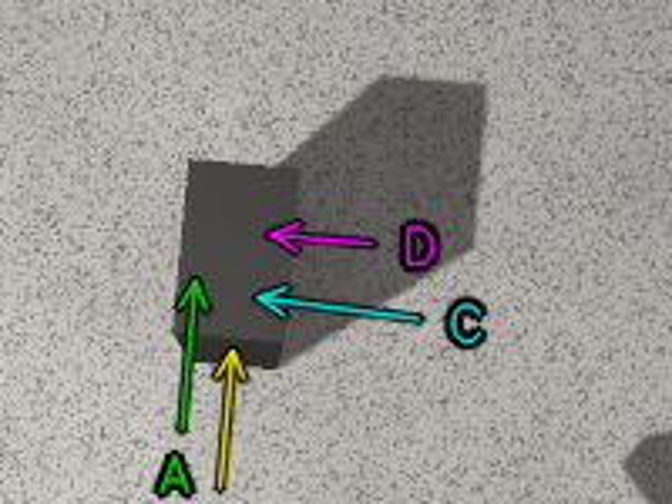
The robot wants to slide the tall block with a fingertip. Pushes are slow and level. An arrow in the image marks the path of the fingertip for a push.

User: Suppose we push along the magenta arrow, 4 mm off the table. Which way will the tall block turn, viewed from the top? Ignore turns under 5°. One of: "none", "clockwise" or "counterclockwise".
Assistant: counterclockwise

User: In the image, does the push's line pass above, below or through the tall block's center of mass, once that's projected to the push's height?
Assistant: Above it

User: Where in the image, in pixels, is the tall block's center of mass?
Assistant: [238, 277]

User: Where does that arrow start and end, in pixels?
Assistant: From [372, 244] to [271, 234]
